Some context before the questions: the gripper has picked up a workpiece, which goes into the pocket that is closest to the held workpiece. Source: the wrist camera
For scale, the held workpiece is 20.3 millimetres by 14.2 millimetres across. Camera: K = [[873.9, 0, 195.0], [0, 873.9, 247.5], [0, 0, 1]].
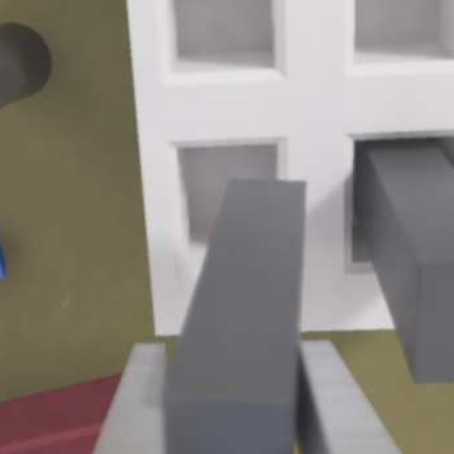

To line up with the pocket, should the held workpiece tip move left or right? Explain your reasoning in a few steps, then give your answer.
Tip at (267, 230), pocket at (229, 210)
Gap along the axis ≈ 13.9 mm
Pushed straight in, it lands at (265, 205)
Its miss has a component of 35.6 px right
Scale that way ≈ 4.93 px/mm
Offset = 35.6 / 4.93 = 7.2 mm
Answer: Left
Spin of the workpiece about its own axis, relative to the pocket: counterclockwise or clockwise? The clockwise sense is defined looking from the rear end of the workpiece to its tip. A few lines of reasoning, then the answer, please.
Across its tip, its midline runs from (229, 229) to (304, 232)
Matched to the pocket, that would run from (229, 230) to (304, 230)
So it's rolled about 3° clockwise
Answer: Clockwise
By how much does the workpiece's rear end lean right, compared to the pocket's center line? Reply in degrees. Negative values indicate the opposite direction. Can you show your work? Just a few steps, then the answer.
Tip at (267, 230)
50 mm back along its center line: (245, 364)
If it were straight, that would be at (277, 364)
The difference has a component of 32.0 px left
At about 7.39 px/mm, that's 32.0 / 7.39 = 4.3 mm
Its rear end leans asin(4.3 / 50) = 5° that way, so its tip points right
Answer: -5
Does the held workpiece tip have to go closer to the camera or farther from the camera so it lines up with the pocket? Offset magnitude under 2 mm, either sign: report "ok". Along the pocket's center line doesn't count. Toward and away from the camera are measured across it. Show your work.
Tip at (267, 230), pocket at (229, 210)
Gap along the axis ≈ 13.9 mm
Pushed straight in, it lands at (265, 205)
Its miss has a component of 4.3 px closer to the camera
Scale that way ≈ 4.63 px/mm
Offset = 4.3 / 4.63 = 0.9 mm
Answer: ok
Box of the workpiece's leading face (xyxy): [229, 177, 306, 281]
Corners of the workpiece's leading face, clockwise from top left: (229, 177), (306, 180), (302, 281), (229, 277)
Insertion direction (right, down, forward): [0.05, -0.38, 0.92]
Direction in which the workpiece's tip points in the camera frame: [0.13, -0.38, 0.91]
